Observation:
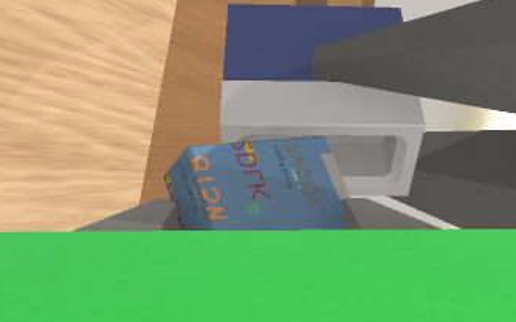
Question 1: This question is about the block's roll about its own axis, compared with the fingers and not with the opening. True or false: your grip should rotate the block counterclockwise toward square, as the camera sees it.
True

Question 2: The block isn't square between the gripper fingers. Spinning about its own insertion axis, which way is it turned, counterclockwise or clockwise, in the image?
clockwise

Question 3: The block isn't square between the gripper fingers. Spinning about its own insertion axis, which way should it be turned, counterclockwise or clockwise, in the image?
counterclockwise

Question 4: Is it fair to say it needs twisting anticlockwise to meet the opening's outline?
Yes

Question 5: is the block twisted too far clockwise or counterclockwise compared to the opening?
clockwise

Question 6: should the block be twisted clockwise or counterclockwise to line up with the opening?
counterclockwise

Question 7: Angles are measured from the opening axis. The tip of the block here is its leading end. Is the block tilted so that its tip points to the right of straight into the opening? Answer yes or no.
no

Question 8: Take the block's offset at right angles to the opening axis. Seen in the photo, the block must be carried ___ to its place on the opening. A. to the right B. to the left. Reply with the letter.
A

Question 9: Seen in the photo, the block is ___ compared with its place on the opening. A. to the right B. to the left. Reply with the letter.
B

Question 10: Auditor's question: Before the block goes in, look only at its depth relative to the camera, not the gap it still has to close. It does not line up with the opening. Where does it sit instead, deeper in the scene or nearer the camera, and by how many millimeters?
Nearer the camera, 14 mm

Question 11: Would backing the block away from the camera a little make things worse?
No

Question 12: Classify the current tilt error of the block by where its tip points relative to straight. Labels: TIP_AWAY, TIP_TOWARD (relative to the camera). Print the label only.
TIP_TOWARD

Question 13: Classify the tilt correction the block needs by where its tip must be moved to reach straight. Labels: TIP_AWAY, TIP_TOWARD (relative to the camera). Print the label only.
TIP_AWAY
